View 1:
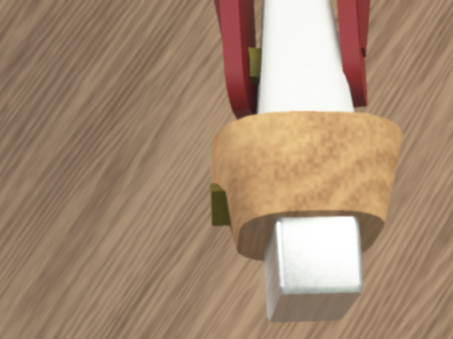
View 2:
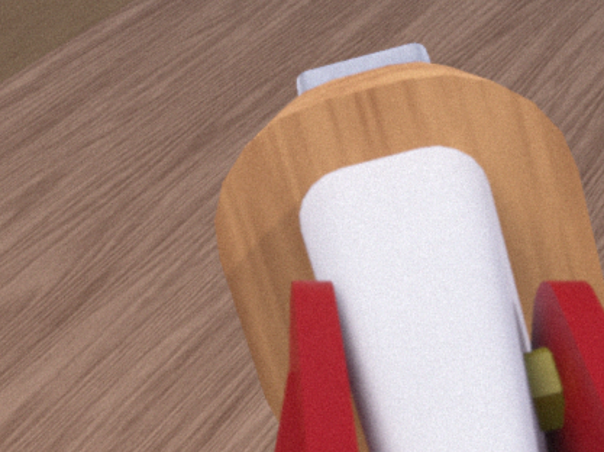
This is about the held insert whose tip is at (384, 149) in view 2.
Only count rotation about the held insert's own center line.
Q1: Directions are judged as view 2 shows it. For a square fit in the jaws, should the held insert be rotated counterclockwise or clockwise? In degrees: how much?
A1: 16.1° clockwise
